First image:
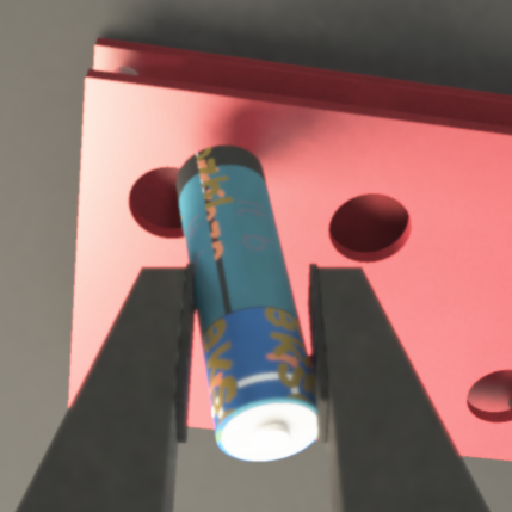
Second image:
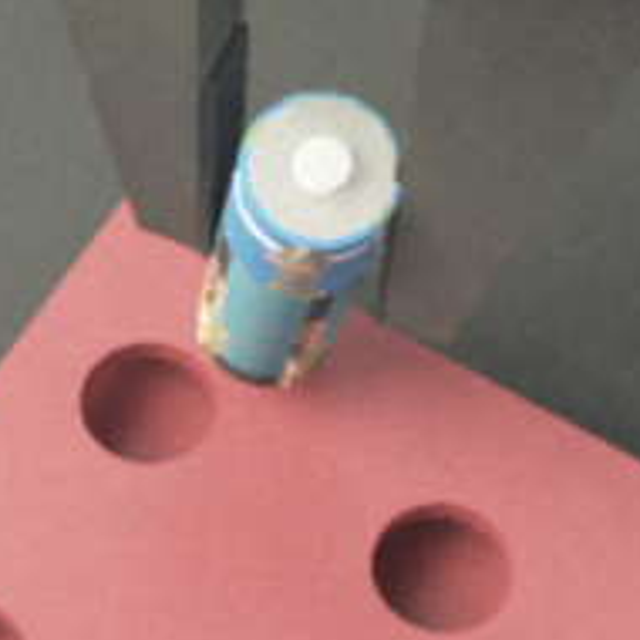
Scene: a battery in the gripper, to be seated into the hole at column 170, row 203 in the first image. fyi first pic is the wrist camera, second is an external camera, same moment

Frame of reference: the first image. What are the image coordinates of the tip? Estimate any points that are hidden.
[219, 177]

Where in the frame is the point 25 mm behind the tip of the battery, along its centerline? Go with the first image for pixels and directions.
[242, 291]

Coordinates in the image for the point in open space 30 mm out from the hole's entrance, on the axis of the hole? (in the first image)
[158, 309]

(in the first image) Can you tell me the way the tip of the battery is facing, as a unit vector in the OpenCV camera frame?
[-0.15, -0.76, 0.64]

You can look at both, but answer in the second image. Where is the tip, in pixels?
[265, 321]

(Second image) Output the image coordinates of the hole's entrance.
[148, 402]

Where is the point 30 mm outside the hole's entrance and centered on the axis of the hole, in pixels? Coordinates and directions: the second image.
[148, 256]

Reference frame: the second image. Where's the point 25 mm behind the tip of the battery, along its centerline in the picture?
[291, 252]

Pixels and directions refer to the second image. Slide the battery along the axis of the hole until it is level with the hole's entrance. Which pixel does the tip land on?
[262, 358]

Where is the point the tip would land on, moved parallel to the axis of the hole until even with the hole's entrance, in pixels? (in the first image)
[220, 153]

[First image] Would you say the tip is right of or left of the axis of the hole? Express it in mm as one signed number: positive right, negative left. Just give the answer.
8

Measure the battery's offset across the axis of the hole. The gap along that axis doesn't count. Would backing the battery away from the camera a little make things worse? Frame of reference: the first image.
No

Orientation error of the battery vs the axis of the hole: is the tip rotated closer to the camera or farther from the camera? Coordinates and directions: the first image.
Closer

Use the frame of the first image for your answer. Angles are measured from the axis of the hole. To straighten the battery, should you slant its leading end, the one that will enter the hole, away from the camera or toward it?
away

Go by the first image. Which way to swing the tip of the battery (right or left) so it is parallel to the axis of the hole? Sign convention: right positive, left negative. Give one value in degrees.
10

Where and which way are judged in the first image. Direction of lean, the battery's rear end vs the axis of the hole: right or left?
Right

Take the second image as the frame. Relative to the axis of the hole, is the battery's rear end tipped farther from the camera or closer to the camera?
Closer

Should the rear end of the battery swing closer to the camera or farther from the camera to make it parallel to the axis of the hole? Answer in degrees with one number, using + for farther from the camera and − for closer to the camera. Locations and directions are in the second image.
14
